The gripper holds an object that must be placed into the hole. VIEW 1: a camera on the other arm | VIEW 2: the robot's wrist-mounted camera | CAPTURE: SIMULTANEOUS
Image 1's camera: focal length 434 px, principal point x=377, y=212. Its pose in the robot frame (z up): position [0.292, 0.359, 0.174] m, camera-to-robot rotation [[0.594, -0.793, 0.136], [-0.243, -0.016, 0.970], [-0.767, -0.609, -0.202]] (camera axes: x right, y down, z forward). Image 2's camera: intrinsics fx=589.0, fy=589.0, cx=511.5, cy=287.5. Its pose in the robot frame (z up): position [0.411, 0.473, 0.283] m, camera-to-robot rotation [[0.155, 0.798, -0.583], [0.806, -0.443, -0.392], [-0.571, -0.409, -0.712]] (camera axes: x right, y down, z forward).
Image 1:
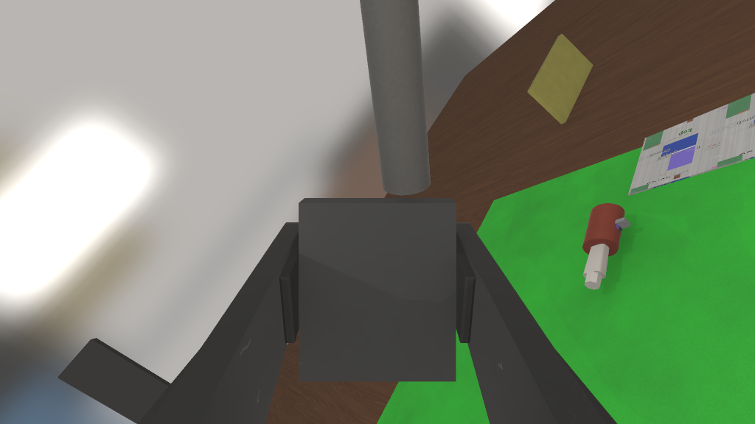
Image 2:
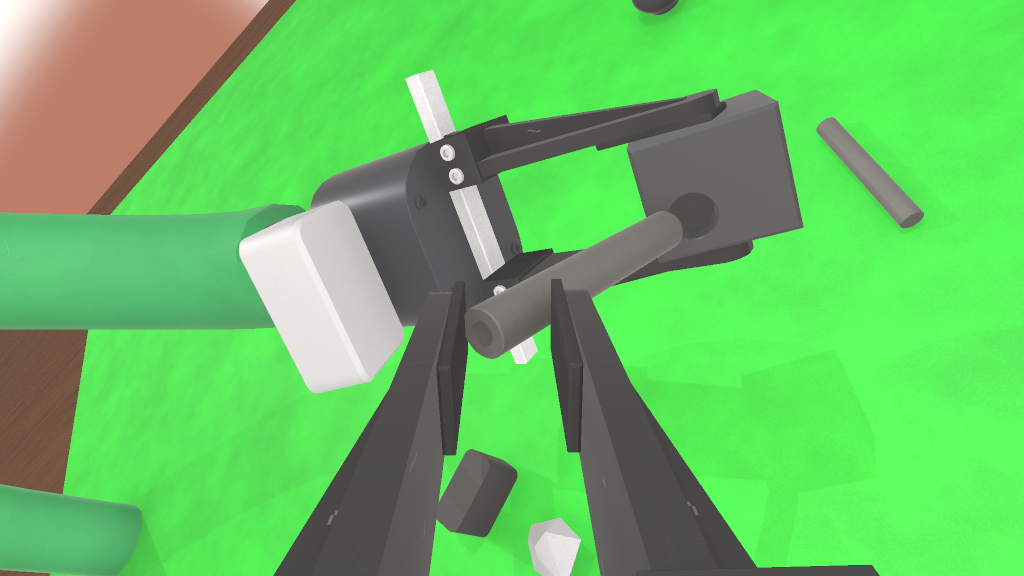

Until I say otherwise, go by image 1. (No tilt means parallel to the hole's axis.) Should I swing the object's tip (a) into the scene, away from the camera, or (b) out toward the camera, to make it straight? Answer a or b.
b
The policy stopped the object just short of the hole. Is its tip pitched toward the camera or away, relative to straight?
Its tip is pitched away from the camera.
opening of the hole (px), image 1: x=401, y=198
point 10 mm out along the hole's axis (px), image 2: x=694, y=227
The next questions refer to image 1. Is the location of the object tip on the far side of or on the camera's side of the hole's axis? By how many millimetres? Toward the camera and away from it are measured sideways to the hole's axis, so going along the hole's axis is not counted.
camera's side, 7.7 mm
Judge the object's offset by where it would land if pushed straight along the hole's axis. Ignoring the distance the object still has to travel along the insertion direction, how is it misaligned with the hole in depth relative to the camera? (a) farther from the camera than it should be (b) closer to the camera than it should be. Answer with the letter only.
b
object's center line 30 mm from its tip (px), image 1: x=392, y=39
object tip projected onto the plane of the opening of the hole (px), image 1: x=406, y=198
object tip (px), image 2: x=664, y=230
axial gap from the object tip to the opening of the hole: 3.0 mm
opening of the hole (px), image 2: x=692, y=216
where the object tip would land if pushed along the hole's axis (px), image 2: x=664, y=227
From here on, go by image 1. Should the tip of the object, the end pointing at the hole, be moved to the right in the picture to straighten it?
No
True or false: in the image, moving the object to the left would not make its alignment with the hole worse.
True
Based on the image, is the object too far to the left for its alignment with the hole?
No
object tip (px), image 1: x=406, y=184
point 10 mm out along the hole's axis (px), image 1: x=401, y=156
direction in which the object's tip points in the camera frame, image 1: [0.12, 0.88, 0.46]
